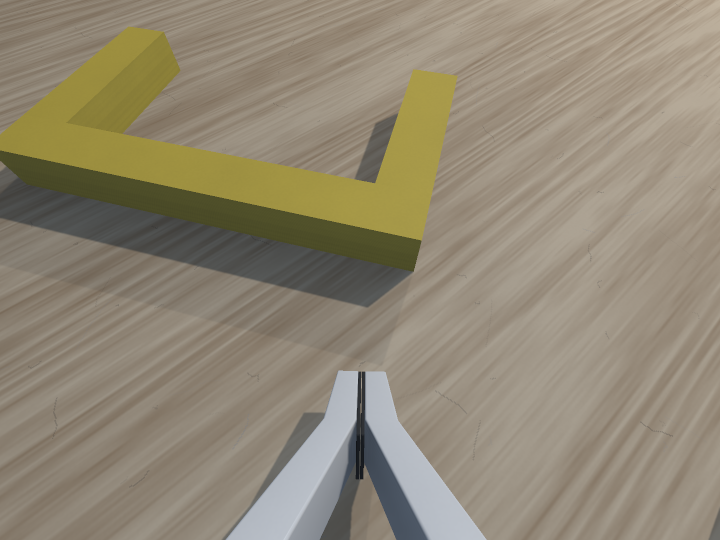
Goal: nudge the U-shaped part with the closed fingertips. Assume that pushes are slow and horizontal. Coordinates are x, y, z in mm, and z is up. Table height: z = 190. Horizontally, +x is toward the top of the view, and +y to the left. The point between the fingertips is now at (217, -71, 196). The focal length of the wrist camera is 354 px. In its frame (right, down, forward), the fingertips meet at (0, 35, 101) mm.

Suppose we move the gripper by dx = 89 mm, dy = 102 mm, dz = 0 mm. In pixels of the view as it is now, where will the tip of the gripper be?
(113, 168)

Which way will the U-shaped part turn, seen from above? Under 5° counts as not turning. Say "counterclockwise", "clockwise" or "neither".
clockwise

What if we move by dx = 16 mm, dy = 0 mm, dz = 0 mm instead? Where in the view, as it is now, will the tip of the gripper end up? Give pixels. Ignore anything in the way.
(361, 338)
